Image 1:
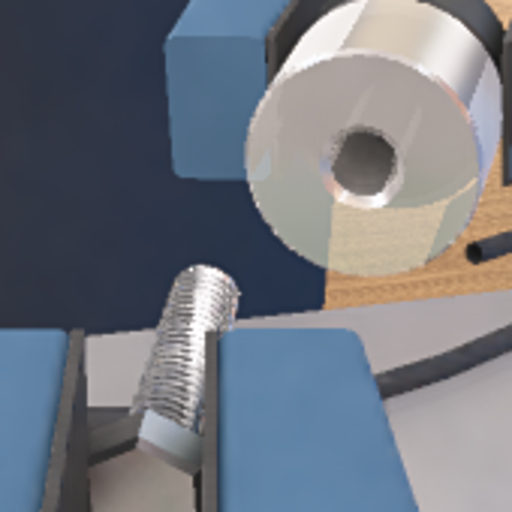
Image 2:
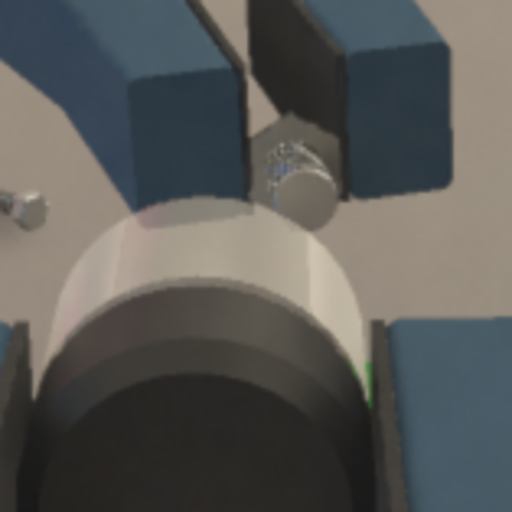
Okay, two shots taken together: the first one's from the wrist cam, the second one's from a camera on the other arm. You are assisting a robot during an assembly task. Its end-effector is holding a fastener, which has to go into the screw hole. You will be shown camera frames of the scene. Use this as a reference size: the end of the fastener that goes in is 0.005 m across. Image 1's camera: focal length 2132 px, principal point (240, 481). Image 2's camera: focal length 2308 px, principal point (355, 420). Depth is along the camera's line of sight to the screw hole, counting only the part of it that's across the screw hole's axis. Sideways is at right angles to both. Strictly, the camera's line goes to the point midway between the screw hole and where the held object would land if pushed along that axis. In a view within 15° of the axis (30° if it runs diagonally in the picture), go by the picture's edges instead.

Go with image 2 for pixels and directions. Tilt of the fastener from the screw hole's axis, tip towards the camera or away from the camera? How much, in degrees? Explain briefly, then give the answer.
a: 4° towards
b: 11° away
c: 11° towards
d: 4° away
Tip at (306, 200)
20 mm back along its center line: (293, 168)
If it were straight, that would be at (303, 123)
The difference has a component of 43.5 px away from the camera
At about 11.59 px/mm, that's 43.5 / 11.59 = 3.8 mm
Its tail end leans asin(3.8 / 20) = 11° that way, so its tip points towards the camera
Answer: c

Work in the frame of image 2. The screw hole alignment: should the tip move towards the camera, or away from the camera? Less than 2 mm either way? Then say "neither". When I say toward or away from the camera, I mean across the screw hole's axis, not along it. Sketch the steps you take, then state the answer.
Image 2: tip at (306, 200), screw hole at (208, 342)
Image 1: tip at (205, 292), screw hole at (362, 167)
Let g be the gap along the axis, d the offset away from image 2's camera, and s the offset to the right in image 2
s ≈ 6.6 mm
In image 2 it looks 11.1 mm out along the axis: 0.37 g - 0.93 d + 0.05 s = 11.1
In image 1 it looks 12.8 mm out along the axis: 0.39 g + 0.82 d + 0.42 s = 12.8
Solving: g = 27.3 mm, d = -0.7 mm
Answer: neither

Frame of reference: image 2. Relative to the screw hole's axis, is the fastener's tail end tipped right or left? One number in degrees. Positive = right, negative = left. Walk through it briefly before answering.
Tip at (306, 200)
20 mm back along its center line: (293, 168)
If it were straight, that would be at (303, 123)
The difference has a component of 8.7 px left
At about 12.04 px/mm, that's 8.7 / 12.04 = 0.7 mm
Its tail end leans asin(0.7 / 20) = 2° that way, so its tip points right
Answer: -2

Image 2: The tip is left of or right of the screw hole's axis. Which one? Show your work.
Tip at (306, 200), screw hole at (208, 342)
Gap along the axis ≈ 27.1 mm
Pushed straight in, it lands at (311, 334)
Its miss has a component of 102.8 px right
Scale that way ≈ 15.6 px/mm
Offset = 102.8 / 15.6 = 6.6 mm
Answer: right

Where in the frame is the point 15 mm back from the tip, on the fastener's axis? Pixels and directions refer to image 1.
(165, 422)

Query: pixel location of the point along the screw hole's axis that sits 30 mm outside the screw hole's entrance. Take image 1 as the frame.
(288, 319)

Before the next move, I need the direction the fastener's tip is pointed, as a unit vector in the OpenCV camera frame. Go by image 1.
[0.17, -0.64, 0.75]

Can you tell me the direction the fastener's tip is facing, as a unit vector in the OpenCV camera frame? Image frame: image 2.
[0.07, 0.23, -0.97]

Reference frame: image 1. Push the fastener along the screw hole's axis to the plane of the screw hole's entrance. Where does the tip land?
(283, 159)
